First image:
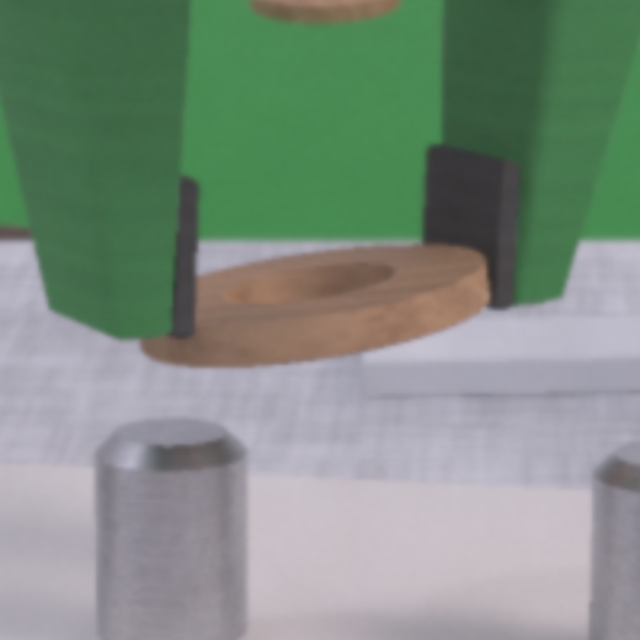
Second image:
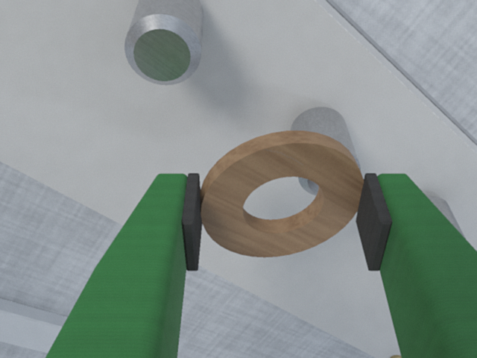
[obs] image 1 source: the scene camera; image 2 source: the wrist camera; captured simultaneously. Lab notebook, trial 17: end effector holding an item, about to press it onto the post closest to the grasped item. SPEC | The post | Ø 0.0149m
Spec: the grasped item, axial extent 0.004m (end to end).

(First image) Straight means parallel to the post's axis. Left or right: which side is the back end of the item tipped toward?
Left

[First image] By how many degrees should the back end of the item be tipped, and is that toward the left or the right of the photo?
8.3°, toward the right.

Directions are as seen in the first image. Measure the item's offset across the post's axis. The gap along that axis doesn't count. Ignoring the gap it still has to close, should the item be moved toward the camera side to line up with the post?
Yes

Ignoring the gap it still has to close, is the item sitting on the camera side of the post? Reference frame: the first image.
No

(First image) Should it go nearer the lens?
Yes

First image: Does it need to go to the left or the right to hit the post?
left

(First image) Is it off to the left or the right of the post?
right
